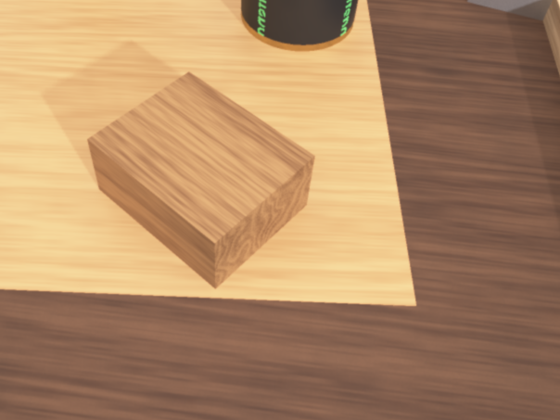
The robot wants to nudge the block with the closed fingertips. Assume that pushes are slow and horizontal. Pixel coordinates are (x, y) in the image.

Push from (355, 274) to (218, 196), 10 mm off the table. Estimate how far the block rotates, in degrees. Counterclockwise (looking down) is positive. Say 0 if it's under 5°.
0
